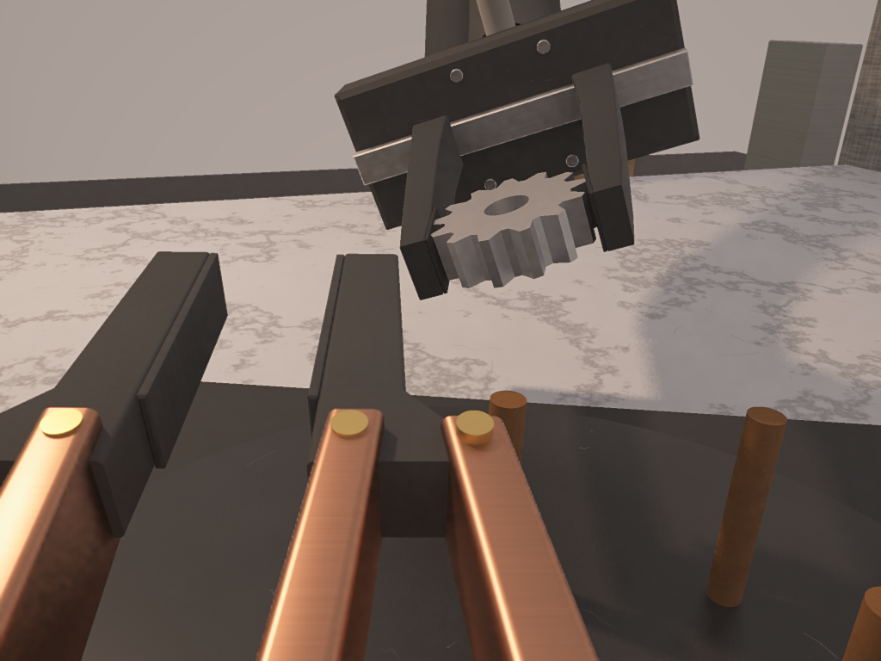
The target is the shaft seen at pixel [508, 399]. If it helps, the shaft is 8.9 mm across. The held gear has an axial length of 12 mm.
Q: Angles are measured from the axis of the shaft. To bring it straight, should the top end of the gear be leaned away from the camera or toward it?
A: Lean it 7 degrees away from the camera.

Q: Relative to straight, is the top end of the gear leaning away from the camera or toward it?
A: It leans 7 degrees toward the camera.

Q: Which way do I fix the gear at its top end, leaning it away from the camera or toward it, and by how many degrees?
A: Away from the camera, 7°

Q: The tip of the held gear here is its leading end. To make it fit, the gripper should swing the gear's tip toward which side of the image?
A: Left

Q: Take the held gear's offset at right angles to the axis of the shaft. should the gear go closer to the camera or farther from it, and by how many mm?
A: closer to the camera, 25.5 mm

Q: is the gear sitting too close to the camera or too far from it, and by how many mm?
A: too far from the camera, 25.5 mm
